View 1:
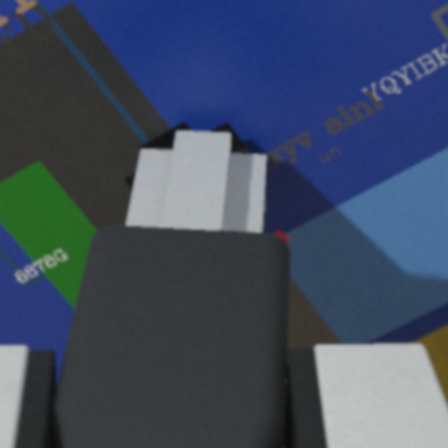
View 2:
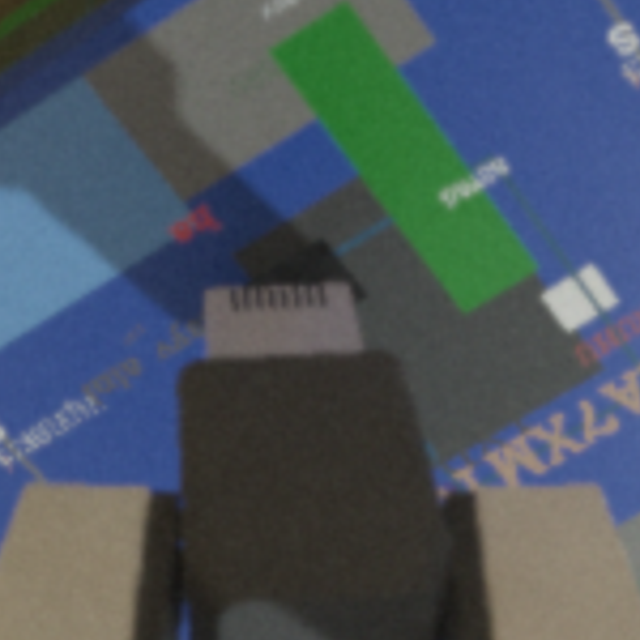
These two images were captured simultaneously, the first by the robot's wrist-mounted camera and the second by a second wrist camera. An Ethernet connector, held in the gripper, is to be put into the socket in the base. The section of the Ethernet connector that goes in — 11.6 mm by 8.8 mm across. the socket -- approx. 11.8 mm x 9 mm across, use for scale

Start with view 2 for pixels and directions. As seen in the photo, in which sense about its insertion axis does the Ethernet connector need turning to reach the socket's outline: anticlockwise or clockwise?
anticlockwise
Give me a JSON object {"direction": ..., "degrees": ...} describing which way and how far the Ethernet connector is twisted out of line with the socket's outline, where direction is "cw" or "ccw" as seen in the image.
{"direction": "cw", "degrees": 34}
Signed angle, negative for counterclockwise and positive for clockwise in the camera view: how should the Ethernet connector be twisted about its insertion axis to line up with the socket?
-34°
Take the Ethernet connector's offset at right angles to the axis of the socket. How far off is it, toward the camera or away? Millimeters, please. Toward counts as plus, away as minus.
-0.7 mm
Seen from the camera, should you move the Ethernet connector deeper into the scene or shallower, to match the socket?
Shallower
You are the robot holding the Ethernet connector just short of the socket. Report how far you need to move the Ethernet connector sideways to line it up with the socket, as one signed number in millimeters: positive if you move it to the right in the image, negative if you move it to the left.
+0.8 mm
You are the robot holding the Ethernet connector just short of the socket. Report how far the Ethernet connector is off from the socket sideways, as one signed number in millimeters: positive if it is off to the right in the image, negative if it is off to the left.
-0.8 mm
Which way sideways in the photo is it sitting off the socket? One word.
left
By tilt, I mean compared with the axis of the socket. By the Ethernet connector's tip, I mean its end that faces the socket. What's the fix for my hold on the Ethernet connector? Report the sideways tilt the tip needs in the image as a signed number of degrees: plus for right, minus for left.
3°
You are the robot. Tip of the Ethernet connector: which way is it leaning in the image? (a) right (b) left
b
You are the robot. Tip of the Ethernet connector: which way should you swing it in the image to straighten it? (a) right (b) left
a
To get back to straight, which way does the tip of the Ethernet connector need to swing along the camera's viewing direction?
Toward the camera
